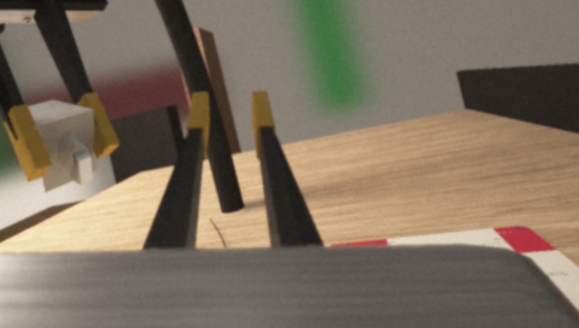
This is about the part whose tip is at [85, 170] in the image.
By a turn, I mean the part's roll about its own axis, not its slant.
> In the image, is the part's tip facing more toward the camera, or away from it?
toward
